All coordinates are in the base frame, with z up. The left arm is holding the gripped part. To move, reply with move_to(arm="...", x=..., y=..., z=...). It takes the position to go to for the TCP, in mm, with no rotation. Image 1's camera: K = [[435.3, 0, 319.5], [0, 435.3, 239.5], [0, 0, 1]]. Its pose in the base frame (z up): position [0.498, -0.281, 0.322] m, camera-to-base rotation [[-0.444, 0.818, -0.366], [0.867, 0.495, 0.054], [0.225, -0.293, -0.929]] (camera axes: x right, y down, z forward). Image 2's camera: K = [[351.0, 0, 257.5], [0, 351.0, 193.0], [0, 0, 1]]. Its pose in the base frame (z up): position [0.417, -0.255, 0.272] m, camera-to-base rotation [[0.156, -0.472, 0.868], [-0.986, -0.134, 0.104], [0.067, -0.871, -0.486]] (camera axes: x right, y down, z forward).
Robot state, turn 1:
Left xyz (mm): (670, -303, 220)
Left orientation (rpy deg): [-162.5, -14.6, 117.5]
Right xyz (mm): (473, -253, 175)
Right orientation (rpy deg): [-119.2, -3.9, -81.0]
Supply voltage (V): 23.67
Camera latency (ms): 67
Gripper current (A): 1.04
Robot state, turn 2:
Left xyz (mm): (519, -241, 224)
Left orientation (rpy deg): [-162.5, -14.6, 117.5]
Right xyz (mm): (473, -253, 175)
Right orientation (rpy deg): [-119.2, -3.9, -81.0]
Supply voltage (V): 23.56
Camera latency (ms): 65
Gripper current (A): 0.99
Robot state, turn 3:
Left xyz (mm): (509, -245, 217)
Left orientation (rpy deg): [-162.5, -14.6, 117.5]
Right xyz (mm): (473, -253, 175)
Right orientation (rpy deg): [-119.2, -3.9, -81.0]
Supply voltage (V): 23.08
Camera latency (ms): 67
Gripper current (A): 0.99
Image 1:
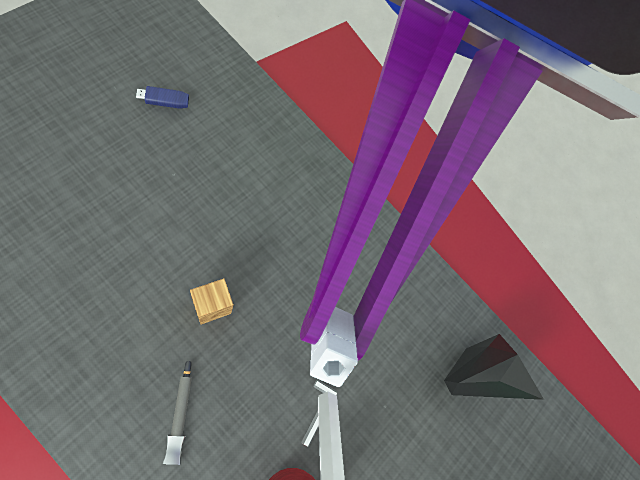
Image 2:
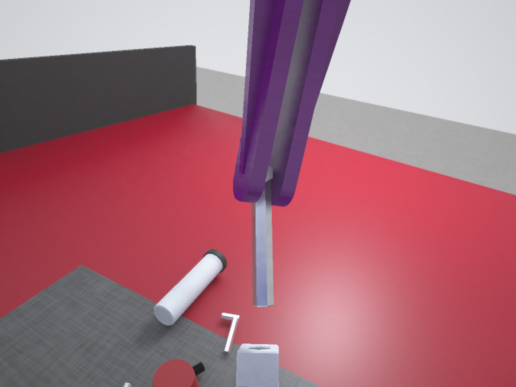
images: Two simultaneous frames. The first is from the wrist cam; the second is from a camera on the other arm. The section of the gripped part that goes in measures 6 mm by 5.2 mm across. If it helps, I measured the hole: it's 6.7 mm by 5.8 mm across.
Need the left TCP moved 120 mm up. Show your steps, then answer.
Now at (509, -245, 217)
Move by (0, 0, 120)
x: 509 + 0 = 509
y: -245 + 0 = -245
z: 217 + 120 = 337
So: move_to(arm="left", x=509, y=-245, z=337)
